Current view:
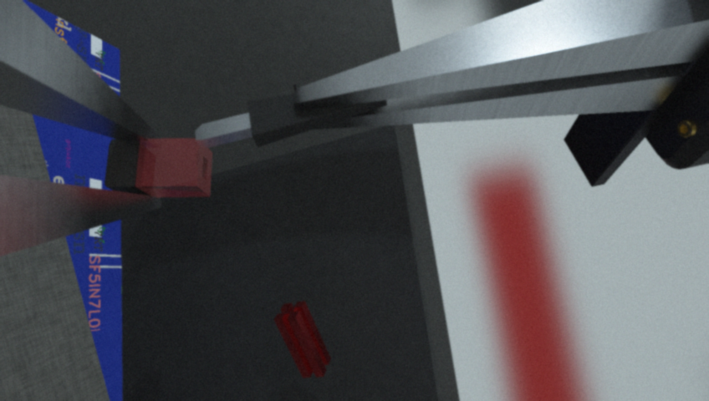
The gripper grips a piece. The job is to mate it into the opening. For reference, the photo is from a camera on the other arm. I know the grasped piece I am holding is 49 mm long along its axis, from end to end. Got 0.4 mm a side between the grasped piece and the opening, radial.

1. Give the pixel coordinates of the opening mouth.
[205, 168]
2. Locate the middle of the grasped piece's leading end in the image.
[197, 137]
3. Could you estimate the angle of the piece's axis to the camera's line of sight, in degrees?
74 deg
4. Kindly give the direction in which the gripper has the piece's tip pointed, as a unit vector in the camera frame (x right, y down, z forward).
[-0.97, 0.24, -0.02]
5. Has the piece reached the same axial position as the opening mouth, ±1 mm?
Yes
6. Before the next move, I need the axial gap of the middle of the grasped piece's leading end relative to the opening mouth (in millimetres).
0.6 mm
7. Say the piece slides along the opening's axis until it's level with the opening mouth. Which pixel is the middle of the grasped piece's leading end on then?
[194, 137]
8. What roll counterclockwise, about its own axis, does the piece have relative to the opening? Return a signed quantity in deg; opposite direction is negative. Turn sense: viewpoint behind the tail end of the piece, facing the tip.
-16
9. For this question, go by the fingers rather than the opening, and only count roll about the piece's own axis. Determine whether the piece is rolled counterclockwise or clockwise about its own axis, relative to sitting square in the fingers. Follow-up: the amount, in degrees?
0 deg
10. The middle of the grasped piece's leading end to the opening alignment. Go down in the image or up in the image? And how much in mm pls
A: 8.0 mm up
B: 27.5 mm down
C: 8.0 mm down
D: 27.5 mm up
C
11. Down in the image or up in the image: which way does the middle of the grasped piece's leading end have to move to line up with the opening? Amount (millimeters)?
Down, 8.0 mm
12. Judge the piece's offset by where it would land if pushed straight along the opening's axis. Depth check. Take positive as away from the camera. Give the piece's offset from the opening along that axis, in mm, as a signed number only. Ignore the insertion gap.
-7.0
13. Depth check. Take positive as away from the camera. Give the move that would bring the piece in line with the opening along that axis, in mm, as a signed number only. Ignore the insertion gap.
+7.0
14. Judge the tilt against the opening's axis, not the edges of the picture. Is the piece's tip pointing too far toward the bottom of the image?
Yes
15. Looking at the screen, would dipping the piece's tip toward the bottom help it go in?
No
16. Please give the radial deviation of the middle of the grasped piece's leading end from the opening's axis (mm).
10.6 mm
